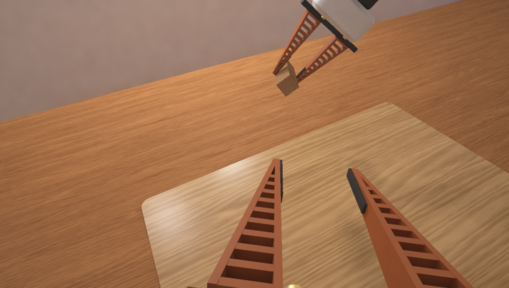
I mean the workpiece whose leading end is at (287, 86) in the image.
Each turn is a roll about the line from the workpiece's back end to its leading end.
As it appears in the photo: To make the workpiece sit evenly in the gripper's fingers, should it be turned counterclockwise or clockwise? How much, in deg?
counterclockwise, 13 degrees
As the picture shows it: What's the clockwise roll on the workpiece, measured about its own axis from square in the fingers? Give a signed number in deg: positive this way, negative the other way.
13
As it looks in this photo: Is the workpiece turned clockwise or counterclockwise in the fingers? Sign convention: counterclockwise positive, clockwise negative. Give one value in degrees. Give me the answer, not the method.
-13
